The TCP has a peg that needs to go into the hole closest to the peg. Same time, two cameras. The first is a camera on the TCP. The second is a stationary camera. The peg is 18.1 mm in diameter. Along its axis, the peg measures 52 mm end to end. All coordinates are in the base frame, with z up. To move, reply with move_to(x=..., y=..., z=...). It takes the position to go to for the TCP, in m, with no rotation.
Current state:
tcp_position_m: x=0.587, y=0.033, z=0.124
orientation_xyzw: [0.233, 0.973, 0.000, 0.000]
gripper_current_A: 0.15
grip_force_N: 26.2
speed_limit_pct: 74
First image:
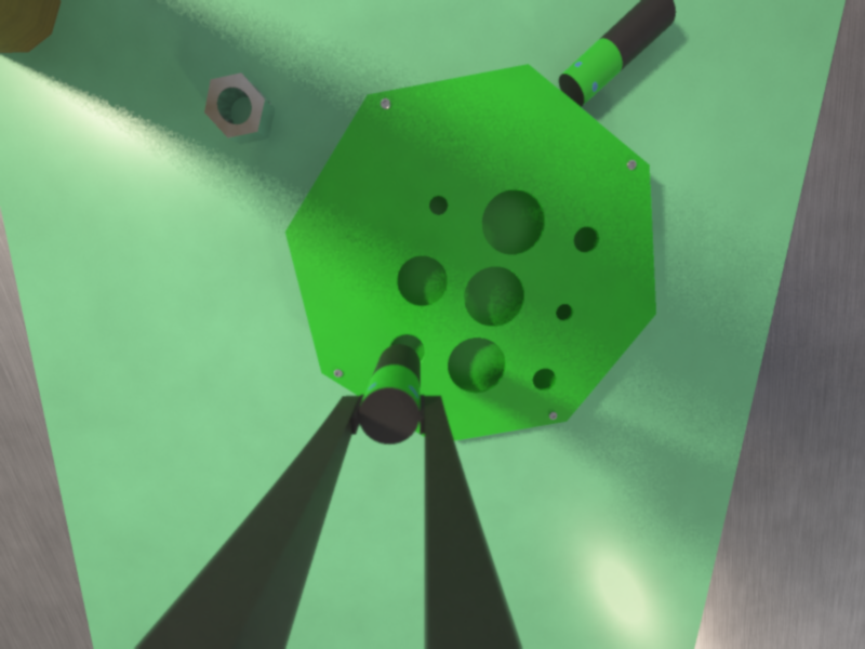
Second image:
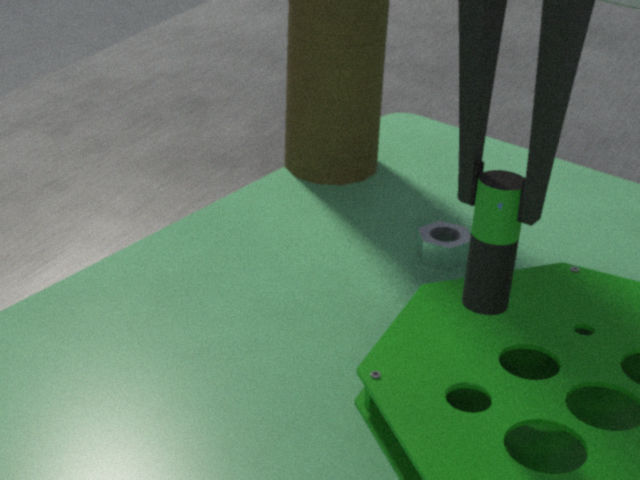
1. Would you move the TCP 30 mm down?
move_to(x=0.587, y=0.033, z=0.094)
